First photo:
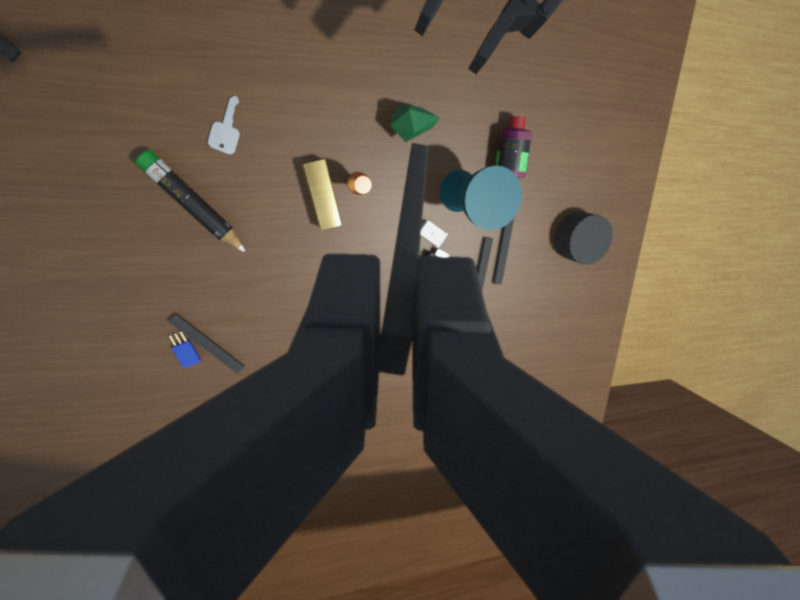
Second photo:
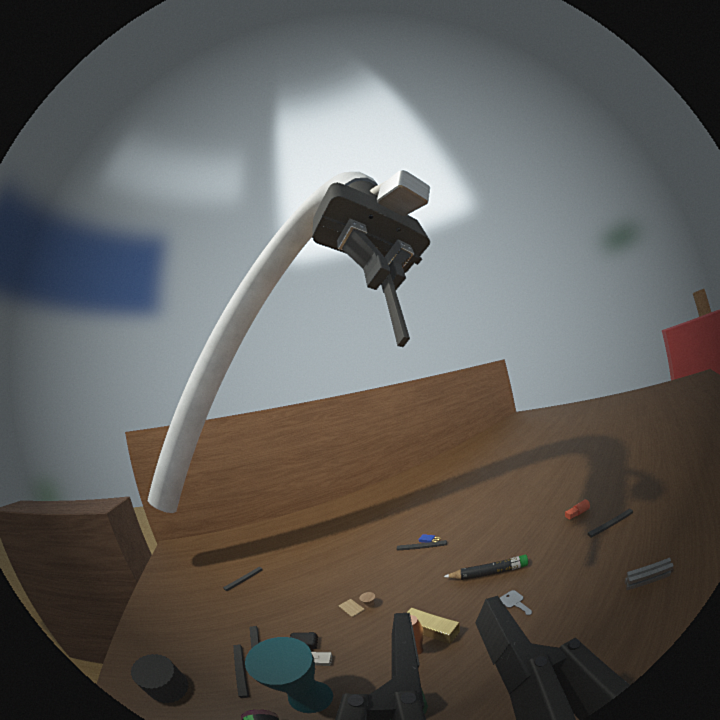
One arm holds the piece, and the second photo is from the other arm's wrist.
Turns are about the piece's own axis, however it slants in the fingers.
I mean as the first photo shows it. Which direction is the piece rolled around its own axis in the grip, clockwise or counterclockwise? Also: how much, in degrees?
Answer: 6° clockwise
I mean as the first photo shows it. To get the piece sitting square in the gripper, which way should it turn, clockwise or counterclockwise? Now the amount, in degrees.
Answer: 6° counterclockwise
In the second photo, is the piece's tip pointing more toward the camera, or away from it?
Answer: toward
